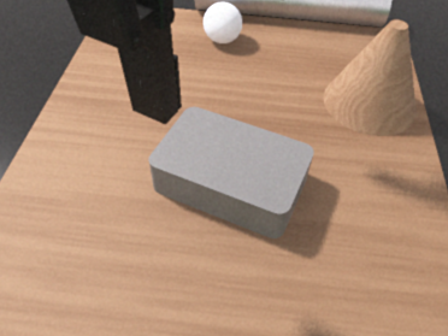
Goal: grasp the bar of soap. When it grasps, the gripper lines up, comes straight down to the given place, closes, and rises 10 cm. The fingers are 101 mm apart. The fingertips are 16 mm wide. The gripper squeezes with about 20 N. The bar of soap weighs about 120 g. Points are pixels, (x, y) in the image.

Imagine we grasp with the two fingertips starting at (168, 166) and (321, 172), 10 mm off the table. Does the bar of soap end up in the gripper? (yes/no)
no
